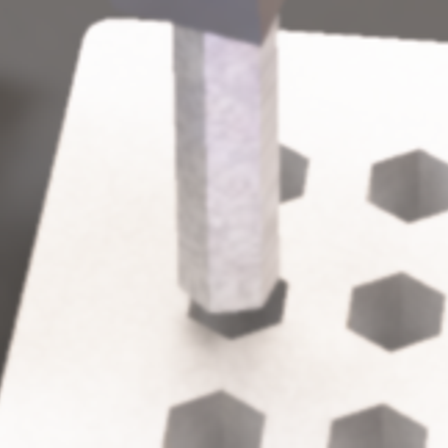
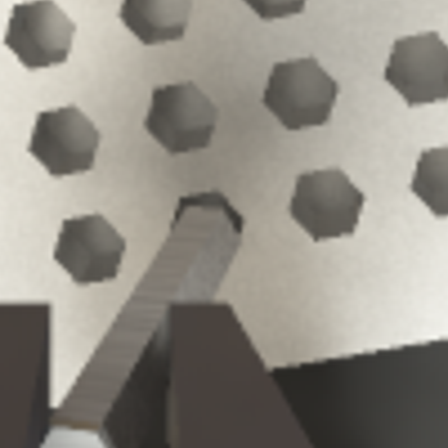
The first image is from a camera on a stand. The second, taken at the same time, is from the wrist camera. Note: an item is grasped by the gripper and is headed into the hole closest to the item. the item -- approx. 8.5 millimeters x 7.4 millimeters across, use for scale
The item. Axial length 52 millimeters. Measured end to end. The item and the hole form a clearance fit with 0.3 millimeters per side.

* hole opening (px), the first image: [238, 299]
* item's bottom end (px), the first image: [229, 285]
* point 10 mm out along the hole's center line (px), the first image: [235, 215]
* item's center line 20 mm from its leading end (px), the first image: [226, 94]
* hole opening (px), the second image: [206, 226]
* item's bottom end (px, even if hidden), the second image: [206, 237]
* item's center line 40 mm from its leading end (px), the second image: [115, 396]
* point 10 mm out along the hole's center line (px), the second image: [198, 256]
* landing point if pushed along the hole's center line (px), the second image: [207, 233]
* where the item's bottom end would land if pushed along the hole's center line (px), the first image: [229, 297]
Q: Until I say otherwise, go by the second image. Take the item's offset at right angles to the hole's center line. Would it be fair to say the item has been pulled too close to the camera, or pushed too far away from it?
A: pushed
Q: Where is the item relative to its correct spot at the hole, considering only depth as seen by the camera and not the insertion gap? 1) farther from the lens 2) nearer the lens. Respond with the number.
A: 1
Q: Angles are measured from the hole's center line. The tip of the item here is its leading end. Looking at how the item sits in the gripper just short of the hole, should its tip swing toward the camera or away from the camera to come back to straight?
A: Its tip should swing 3° away from the camera.
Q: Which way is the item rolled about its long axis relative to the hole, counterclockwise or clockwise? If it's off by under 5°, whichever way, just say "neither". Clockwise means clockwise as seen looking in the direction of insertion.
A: clockwise
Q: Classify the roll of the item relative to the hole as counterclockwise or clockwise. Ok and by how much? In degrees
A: clockwise, 13°
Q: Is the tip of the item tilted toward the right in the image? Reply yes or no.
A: yes
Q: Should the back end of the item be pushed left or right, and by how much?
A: Right, 6°
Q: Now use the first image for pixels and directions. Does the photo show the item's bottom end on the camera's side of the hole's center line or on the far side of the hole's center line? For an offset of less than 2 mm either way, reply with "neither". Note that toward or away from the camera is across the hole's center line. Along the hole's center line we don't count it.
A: neither
